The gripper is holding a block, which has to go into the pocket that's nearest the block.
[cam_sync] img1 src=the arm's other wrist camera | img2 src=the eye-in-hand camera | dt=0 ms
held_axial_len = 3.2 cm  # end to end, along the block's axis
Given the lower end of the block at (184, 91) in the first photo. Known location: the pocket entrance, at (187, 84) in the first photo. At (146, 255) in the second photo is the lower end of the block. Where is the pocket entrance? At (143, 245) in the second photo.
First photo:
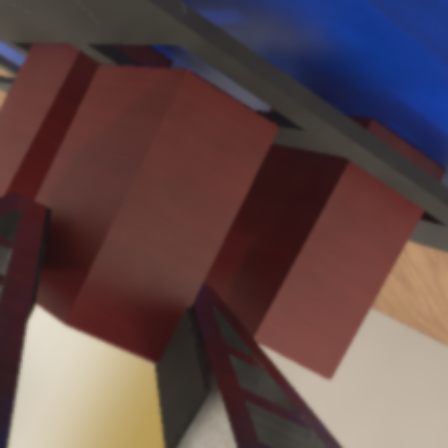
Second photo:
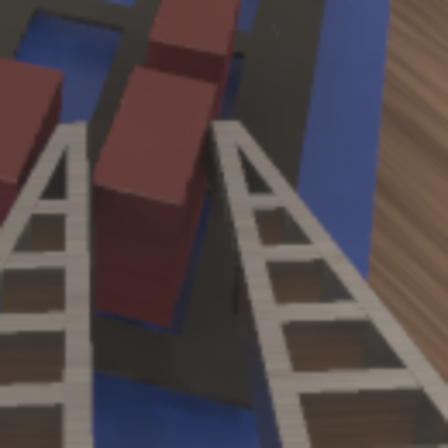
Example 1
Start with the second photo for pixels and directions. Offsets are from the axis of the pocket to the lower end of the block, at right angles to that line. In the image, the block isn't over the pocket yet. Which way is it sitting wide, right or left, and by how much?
Right, 0.8 mm
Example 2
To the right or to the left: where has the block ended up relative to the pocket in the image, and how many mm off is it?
To the right, 0.8 mm
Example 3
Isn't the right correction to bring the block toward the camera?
No
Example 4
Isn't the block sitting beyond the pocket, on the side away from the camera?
No
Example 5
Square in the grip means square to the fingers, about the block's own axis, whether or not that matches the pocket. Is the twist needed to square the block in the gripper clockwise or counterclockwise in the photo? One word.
counterclockwise
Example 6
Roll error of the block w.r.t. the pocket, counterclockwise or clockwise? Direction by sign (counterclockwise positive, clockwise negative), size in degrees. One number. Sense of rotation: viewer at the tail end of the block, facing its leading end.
-2
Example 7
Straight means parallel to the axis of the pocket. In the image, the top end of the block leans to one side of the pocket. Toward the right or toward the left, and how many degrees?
Toward the left, 2°
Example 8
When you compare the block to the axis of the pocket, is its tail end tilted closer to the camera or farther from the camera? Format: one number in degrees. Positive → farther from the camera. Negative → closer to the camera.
-1
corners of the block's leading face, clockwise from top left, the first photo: (100, 62), (188, 67), (280, 125), (182, 111)
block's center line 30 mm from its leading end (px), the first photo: (82, 303)
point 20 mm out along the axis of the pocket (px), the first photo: (115, 219)
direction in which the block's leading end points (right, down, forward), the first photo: [0.44, -0.90, -0.05]
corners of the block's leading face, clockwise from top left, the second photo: (126, 188), (203, 207), (169, 329), (85, 307)
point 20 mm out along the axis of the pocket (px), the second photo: (153, 171)
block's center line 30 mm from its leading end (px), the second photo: (156, 140)
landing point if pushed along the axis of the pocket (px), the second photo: (146, 260)
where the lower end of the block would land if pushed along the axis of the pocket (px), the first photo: (190, 80)
